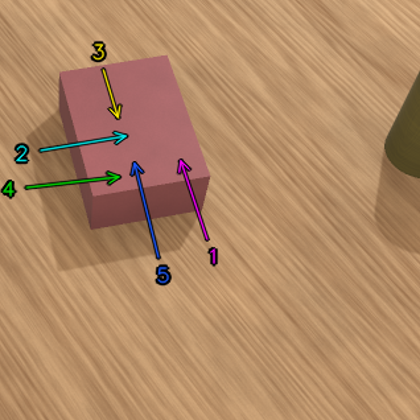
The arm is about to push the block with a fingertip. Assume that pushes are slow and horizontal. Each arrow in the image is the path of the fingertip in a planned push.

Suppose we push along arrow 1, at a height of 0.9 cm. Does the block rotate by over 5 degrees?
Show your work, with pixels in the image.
The push goes from (207, 239) to (180, 161).
In the image, it goes mostly up.
The center of mass is at (129, 140). Projected to the push's height, it's at (128, 147).
The push's line passes right of the center of mass.
Pushing up, right of the center of mass, turns it counterclockwise.
Answer: Yes
